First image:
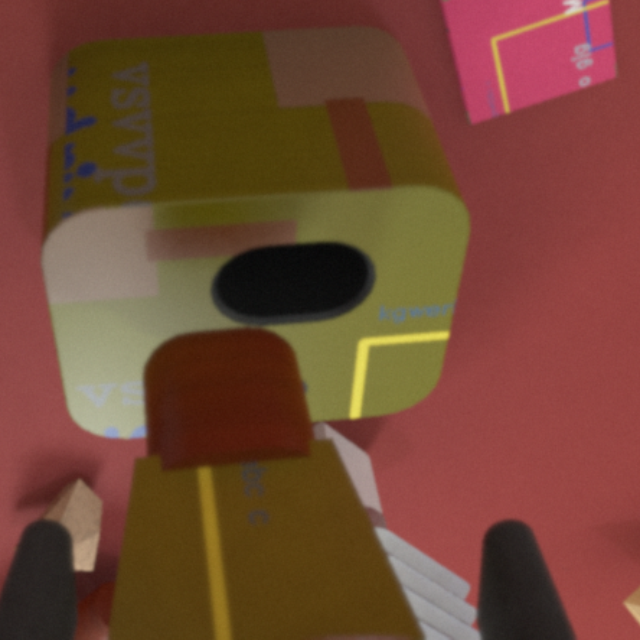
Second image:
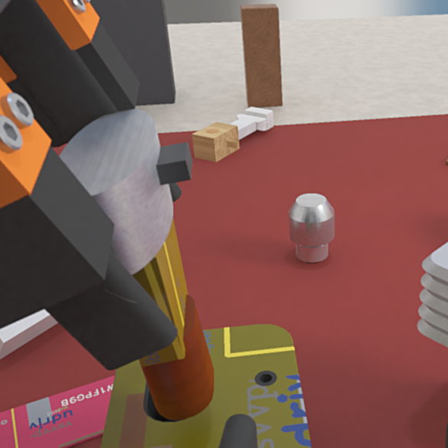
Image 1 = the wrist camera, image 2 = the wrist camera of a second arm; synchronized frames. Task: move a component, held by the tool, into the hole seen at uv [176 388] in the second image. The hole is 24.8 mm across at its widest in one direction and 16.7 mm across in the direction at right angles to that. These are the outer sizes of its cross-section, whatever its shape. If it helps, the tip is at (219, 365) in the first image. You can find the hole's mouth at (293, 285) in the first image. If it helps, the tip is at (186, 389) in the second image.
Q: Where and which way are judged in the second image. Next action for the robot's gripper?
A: Tilt the component's rear end 6.8° right, pivoting on its tip. Shift the component 2.7 mm left and 13.5 mm away from the camera. Then slide it straight in.

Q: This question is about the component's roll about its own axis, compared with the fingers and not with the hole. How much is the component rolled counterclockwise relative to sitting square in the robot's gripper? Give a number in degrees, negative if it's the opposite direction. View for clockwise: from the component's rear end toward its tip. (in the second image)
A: 0.1
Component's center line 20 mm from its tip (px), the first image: (234, 466)
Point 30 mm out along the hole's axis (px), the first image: (324, 442)
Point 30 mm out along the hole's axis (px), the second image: (163, 307)
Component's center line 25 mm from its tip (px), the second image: (163, 317)
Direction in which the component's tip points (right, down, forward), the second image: [0.12, 0.87, 0.49]
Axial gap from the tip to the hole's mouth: 11.2 mm
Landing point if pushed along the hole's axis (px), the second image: (191, 418)
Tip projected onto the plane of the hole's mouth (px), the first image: (213, 311)
